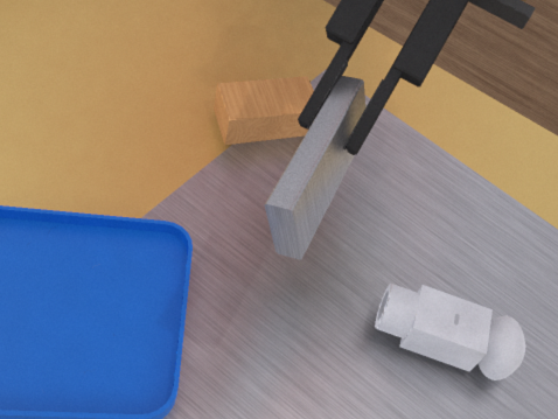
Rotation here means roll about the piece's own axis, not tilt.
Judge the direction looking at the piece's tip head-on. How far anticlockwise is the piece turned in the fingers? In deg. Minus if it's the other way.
19
